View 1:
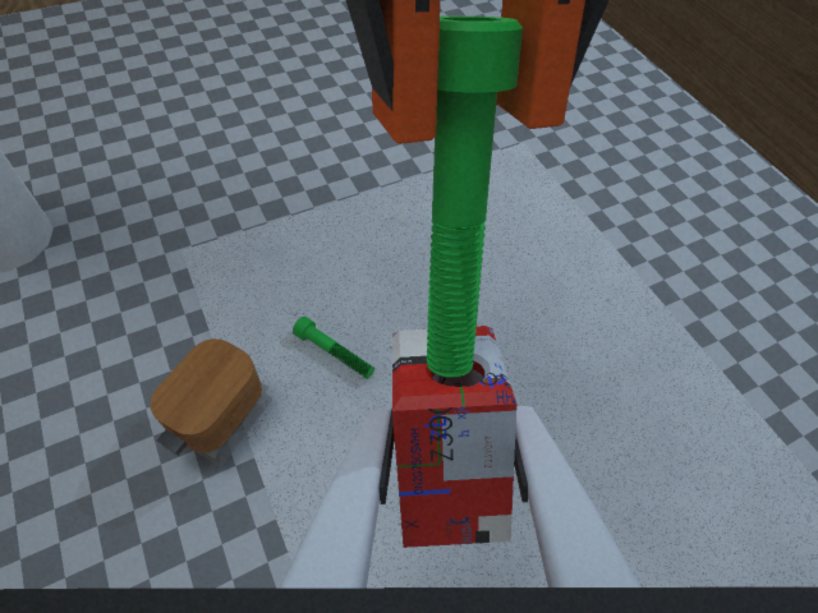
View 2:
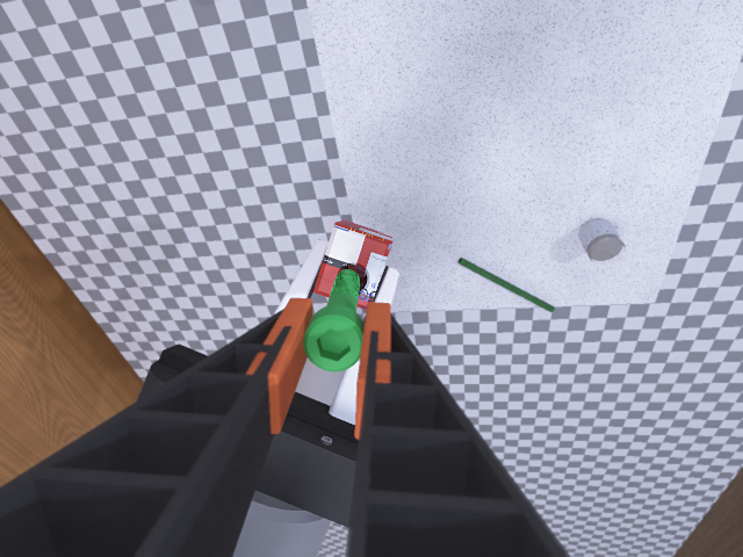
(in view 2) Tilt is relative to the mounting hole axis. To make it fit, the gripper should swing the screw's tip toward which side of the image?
Right
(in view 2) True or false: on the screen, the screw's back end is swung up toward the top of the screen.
False
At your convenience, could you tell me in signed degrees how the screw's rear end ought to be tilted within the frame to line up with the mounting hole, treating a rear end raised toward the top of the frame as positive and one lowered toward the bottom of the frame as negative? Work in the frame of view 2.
+5°
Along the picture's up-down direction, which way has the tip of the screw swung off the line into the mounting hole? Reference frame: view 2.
Upward
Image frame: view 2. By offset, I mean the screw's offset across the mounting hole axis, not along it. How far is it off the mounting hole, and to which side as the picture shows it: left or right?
2.1 mm to the left
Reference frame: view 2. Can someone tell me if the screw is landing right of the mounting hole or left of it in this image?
It's landing left of it.
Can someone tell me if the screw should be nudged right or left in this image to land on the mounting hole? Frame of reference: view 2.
It should be nudged right.
